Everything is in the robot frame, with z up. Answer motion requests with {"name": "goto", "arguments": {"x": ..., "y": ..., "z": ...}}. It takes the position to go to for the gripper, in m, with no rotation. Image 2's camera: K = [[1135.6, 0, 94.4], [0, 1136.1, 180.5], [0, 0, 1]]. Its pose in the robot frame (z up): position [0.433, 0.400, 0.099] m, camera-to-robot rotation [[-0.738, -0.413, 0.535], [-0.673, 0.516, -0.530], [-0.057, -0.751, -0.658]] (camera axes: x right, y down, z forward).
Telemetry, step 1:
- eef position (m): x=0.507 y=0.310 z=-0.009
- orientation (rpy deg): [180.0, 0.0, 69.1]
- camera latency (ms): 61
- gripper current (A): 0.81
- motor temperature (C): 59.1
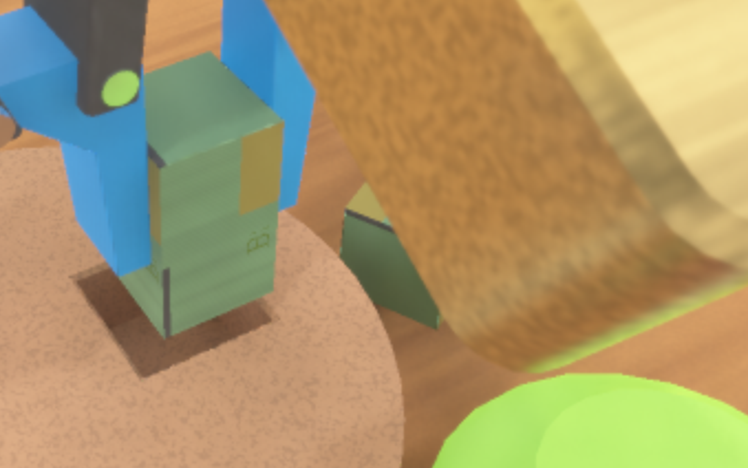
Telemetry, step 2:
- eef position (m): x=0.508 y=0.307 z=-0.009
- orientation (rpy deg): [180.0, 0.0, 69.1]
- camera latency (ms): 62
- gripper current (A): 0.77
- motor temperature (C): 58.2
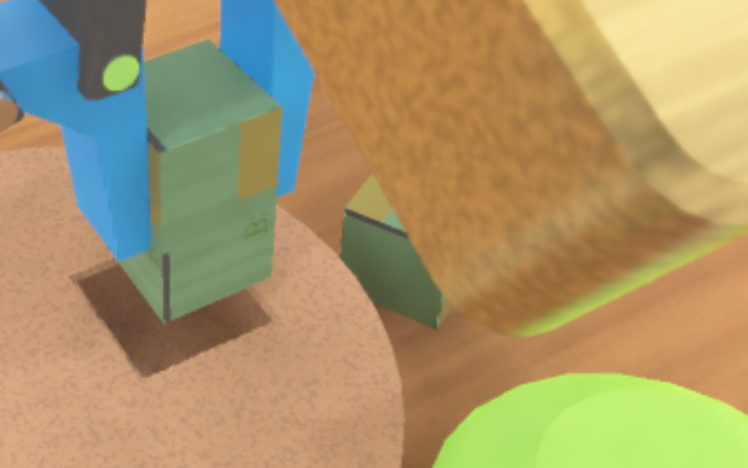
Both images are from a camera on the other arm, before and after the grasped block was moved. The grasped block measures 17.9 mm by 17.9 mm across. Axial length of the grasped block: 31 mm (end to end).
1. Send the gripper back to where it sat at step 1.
{"name": "goto", "arguments": {"x": 0.507, "y": 0.310, "z": -0.009}}
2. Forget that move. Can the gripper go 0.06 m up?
{"name": "goto", "arguments": {"x": 0.508, "y": 0.307, "z": 0.051}}
